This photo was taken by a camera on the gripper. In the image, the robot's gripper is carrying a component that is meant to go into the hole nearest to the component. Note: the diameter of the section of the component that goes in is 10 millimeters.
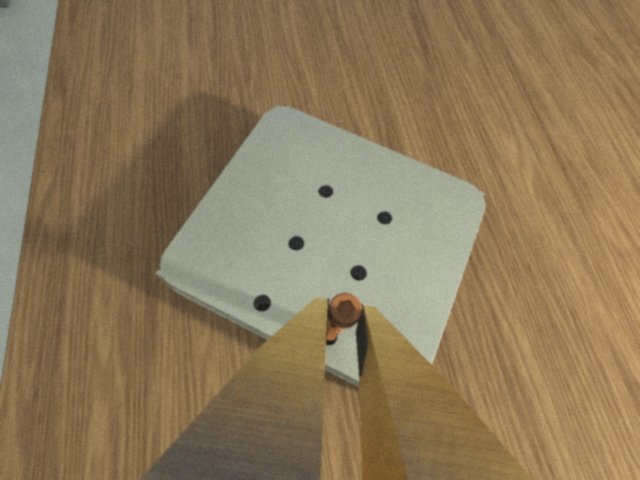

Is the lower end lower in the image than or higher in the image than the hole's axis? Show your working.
Lower end at (329, 332), hole at (328, 336)
Gap along the axis ≈ 8.5 mm
Pushed straight in, it lands at (328, 334)
Its miss has a component of 1.5 px toward the top of the picture
Scale that way ≈ 1.62 px/mm
Offset = 1.5 / 1.62 = 0.9 mm
Final answer: Higher

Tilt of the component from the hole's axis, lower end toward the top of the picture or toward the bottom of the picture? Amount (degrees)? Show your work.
Lower end at (329, 332)
50 mm back along its center line: (341, 314)
If it were straight, that would be at (338, 312)
The difference has a component of 2.5 px toward the bottom of the picture
At about 2.04 px/mm, that's 2.5 / 2.04 = 1.2 mm
Its rear end leans asin(1.2 / 50) = 1° that way, so its lower end points toward the top of the picture
Final answer: Up, 1°

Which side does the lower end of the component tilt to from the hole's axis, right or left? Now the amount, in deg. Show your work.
Lower end at (329, 332)
50 mm back along its center line: (341, 314)
If it were straight, that would be at (338, 312)
The difference has a component of 3.1 px right
At about 2.05 px/mm, that's 3.1 / 2.05 = 1.5 mm
Its rear end leans asin(1.5 / 50) = 2° that way, so its lower end points left
Final answer: Left, 2°

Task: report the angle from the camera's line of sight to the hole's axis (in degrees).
11°

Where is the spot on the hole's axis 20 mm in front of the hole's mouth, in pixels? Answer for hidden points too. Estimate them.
(331, 330)

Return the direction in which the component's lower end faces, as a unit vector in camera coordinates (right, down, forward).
[-0.09, 0.39, 0.92]
